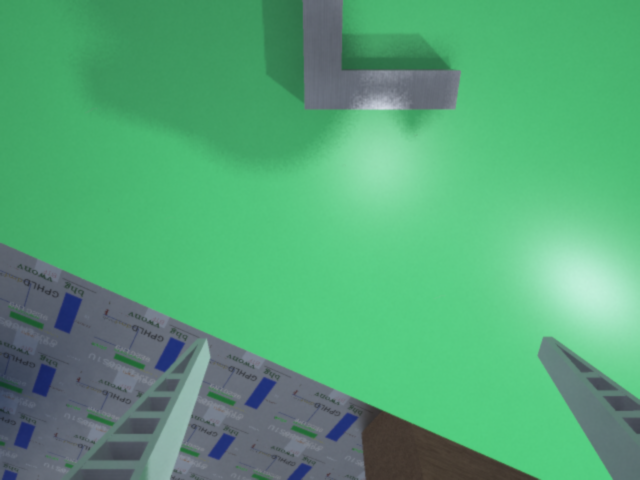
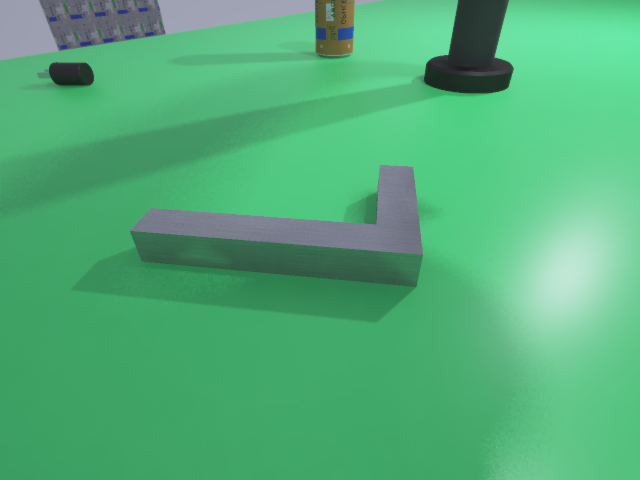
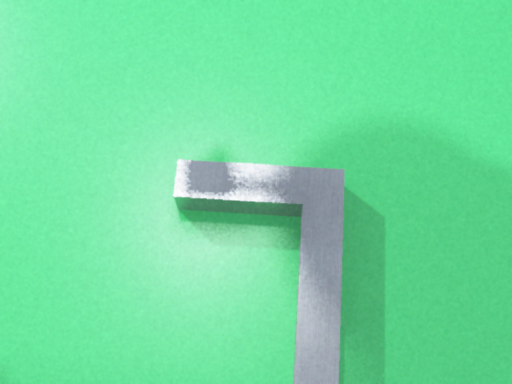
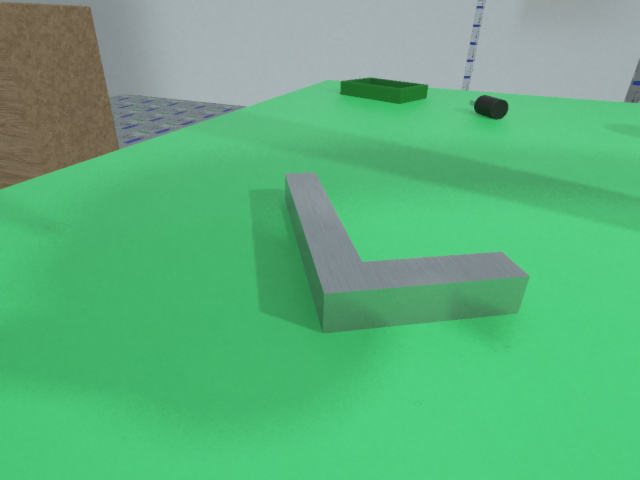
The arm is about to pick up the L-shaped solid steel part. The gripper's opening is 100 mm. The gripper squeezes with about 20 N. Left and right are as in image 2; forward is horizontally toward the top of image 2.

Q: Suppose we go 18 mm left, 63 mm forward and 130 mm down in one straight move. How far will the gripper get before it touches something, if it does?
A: All the way
